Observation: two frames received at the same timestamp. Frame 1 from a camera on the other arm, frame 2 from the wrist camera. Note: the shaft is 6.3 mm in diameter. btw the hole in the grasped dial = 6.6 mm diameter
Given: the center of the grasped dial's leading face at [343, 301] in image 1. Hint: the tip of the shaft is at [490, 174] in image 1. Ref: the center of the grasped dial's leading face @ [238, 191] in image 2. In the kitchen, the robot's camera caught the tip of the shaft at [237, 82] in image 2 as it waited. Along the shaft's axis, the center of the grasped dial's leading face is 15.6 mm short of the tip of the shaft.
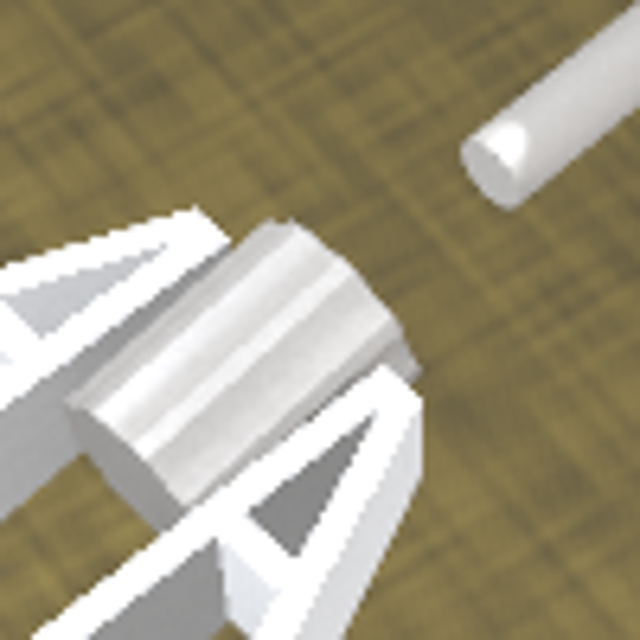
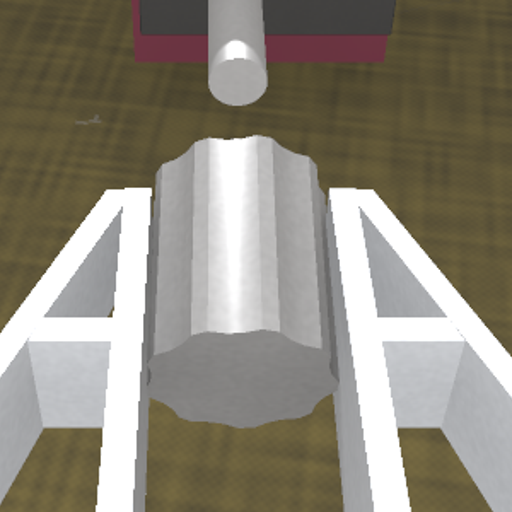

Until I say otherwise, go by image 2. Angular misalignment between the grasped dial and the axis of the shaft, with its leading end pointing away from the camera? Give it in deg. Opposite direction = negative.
-7

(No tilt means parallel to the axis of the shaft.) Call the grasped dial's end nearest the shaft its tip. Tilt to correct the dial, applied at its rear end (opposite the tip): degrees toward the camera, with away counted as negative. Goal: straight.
7°

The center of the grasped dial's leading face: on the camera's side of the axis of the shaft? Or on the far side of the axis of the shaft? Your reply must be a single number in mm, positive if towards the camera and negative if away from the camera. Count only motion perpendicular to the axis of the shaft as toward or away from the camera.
-1.4

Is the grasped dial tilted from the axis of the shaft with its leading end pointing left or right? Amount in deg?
1° right
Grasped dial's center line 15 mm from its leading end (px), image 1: [200, 431]
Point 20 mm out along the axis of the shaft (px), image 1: [302, 327]
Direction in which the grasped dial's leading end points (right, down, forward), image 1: [0.71, -0.67, 0.20]
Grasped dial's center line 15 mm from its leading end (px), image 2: [240, 320]
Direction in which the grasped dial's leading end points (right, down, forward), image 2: [0.01, -0.79, 0.61]
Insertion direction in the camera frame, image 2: [0.00, -0.71, 0.70]
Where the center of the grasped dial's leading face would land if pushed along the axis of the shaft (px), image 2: [234, 93]
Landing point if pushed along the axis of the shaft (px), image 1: [488, 183]

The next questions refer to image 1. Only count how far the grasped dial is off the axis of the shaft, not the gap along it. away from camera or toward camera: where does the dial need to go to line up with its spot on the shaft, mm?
toward camera, 1.4 mm

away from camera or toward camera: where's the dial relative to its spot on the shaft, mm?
away from camera, 1.4 mm
